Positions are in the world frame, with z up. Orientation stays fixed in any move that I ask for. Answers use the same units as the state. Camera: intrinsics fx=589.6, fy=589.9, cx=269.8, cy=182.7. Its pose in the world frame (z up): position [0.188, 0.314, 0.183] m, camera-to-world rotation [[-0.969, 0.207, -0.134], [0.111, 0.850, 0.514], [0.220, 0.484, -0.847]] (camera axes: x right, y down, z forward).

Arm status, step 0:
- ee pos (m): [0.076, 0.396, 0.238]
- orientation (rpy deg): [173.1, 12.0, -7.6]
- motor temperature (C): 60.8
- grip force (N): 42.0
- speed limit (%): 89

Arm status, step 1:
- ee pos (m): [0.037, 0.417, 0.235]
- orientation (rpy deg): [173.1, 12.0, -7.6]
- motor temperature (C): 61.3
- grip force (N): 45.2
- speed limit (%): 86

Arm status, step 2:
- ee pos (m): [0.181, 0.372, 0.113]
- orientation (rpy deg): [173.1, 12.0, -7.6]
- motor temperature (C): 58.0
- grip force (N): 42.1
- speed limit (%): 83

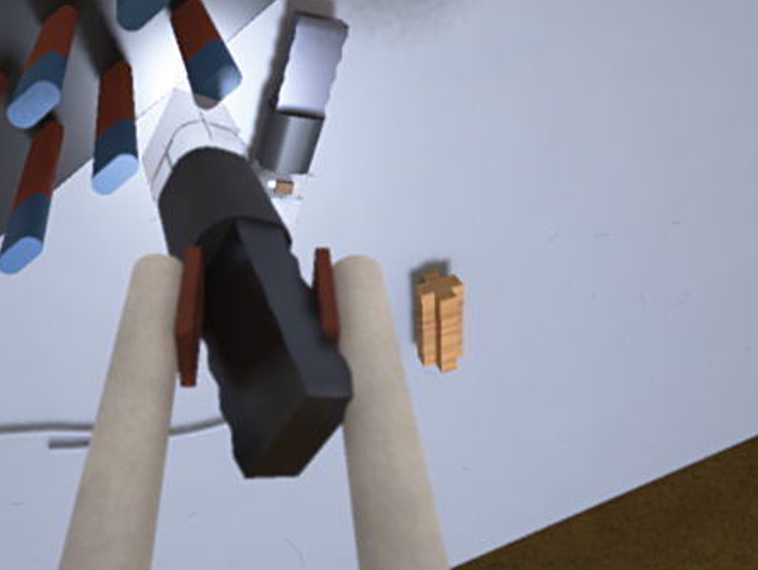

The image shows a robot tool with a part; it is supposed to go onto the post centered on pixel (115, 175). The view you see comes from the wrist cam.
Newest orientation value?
[173.1, 12.0, -7.6]
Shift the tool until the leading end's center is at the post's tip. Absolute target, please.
[0.197, 0.380, 0.111]
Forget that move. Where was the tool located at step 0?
[0.076, 0.396, 0.238]
